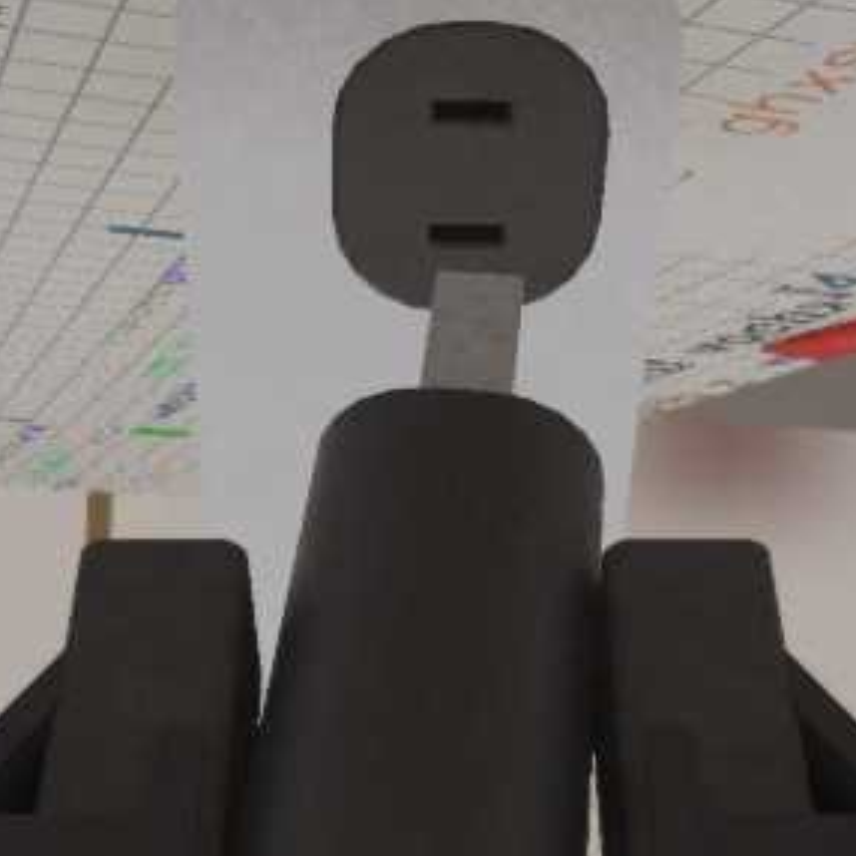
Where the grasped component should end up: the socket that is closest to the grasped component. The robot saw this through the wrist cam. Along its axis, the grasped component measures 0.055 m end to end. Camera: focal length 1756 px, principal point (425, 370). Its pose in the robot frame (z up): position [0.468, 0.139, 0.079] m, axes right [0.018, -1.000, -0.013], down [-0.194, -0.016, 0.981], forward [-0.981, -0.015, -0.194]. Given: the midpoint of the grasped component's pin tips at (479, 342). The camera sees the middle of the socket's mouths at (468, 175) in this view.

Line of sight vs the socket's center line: 32°
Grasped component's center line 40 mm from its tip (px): (422, 799)
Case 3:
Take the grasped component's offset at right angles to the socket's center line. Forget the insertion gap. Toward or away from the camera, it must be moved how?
Away from the camera
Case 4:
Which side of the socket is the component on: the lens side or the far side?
the lens side
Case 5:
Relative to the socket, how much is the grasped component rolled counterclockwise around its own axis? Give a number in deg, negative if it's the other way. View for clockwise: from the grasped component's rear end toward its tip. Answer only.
1
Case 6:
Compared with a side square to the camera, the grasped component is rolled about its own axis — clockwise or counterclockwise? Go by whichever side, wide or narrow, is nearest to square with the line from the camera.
Counterclockwise
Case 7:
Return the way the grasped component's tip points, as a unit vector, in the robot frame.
[-0.57, -0.11, -0.81]
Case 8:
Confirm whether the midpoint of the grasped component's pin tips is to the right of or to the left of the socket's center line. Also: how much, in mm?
Right, 0.3 mm
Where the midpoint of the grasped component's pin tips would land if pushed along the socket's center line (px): (470, 153)
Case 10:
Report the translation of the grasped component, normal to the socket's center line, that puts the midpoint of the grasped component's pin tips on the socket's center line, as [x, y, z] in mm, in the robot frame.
[-1.7, 0.1, 1.5]
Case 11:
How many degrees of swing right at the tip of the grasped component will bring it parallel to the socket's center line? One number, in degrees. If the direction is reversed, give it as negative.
-7
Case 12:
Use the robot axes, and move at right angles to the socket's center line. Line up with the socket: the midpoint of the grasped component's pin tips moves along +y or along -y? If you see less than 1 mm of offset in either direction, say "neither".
neither
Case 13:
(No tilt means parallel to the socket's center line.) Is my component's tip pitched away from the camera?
No.
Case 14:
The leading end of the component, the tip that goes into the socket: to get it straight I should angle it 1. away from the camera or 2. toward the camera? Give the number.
1
